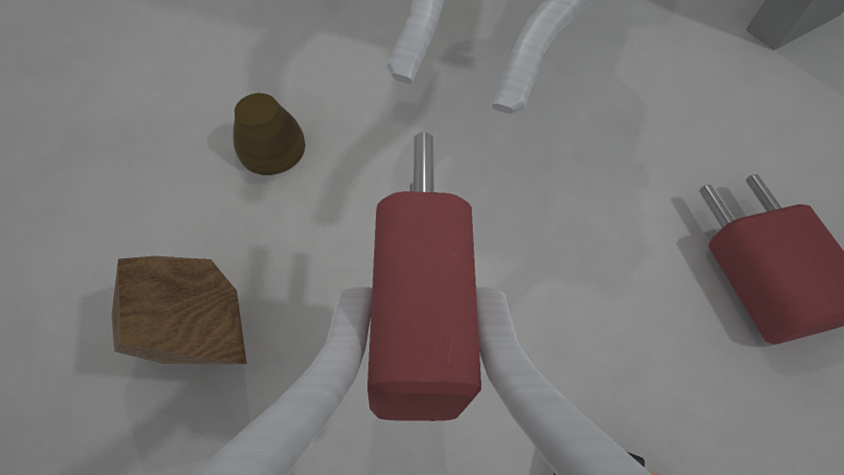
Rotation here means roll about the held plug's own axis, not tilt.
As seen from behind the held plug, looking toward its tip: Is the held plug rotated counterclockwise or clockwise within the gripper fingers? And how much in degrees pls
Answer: clockwise, 4.1 degrees
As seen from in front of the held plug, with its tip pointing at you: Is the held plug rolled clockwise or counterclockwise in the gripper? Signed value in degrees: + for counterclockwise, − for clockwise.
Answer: 4.1
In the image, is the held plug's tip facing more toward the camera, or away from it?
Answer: away
